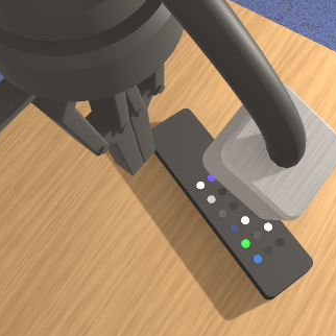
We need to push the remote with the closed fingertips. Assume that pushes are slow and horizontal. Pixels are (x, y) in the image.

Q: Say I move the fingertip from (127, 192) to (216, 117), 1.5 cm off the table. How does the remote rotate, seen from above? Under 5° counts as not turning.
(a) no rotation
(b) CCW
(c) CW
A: c
